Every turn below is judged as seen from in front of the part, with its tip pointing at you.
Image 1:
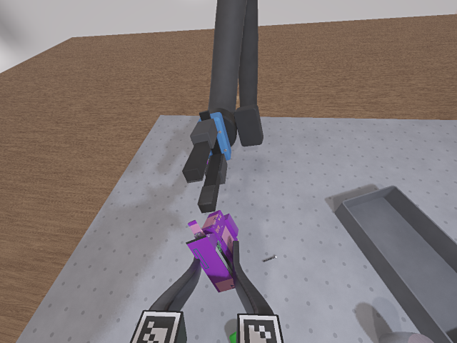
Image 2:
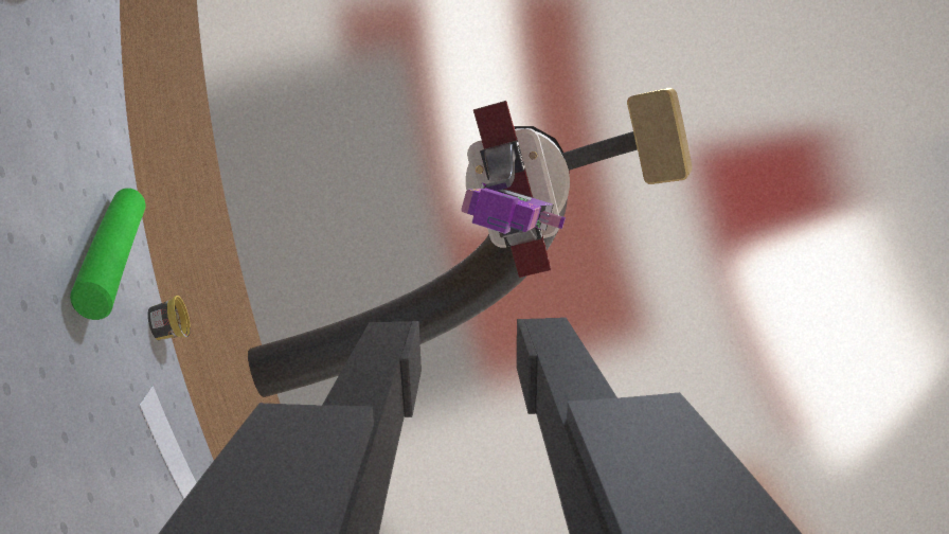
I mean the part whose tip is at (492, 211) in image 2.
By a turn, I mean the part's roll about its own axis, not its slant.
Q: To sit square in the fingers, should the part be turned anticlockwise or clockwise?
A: Anticlockwise
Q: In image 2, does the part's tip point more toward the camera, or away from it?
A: Toward
